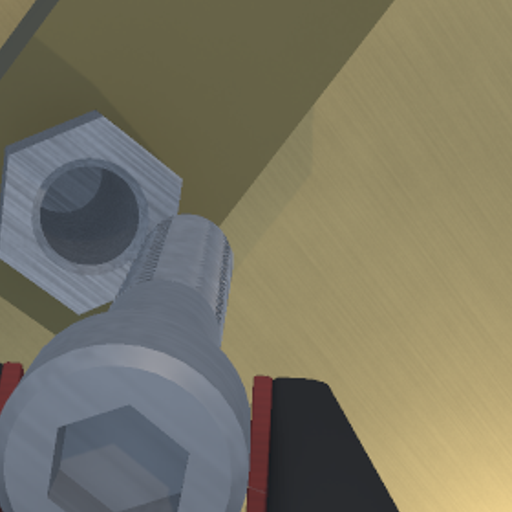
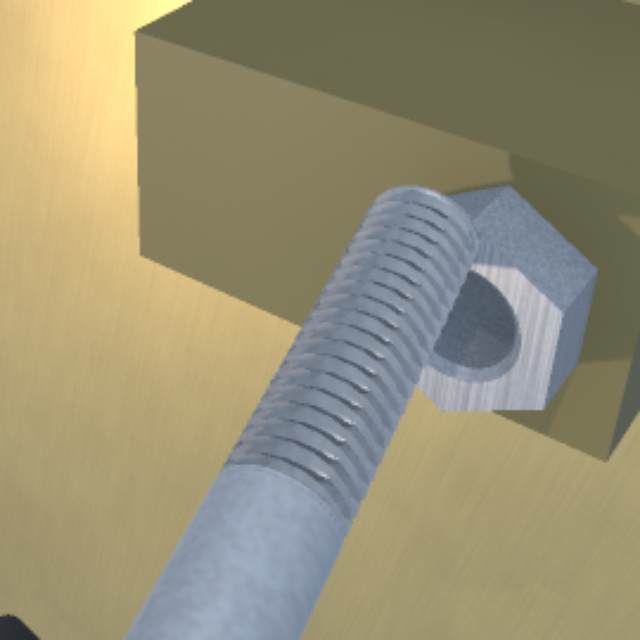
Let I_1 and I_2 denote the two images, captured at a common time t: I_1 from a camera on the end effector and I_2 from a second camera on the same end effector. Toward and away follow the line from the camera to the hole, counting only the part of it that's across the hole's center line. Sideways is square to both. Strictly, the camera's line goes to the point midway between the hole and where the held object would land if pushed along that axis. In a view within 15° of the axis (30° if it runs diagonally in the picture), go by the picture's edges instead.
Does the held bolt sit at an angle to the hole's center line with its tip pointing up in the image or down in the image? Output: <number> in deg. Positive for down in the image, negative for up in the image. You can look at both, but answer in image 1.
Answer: -1
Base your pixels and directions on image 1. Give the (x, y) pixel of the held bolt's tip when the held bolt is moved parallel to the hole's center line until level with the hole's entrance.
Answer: (182, 253)
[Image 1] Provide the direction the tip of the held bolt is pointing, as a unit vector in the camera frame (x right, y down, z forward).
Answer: [0.02, -0.32, 0.95]
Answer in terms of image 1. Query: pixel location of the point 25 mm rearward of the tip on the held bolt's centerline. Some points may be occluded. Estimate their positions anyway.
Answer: (176, 293)
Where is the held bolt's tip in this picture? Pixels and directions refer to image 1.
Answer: (187, 258)
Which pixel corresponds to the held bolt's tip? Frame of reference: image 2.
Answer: (424, 228)
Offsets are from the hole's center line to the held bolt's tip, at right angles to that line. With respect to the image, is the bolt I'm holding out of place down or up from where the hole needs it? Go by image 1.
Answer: down
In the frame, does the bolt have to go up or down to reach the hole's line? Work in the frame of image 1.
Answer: It has to go up in the frame.
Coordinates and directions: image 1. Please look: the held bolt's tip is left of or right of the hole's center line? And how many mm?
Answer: 15.7 mm right
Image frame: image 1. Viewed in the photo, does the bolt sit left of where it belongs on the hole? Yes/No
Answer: No
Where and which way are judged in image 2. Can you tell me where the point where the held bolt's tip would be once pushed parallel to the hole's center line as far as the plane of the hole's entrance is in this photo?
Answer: (438, 215)
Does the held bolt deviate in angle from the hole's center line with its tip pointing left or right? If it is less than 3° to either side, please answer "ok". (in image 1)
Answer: Right
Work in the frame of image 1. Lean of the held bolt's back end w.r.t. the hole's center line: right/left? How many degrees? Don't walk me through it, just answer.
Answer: 14° left
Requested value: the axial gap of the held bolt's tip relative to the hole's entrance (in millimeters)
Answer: 4.2
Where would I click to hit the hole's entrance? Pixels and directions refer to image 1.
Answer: (90, 217)
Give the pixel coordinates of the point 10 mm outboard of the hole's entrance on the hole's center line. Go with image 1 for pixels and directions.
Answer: (97, 228)
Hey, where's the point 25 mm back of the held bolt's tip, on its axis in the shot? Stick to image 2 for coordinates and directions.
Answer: (357, 358)
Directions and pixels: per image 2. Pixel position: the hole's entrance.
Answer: (455, 322)
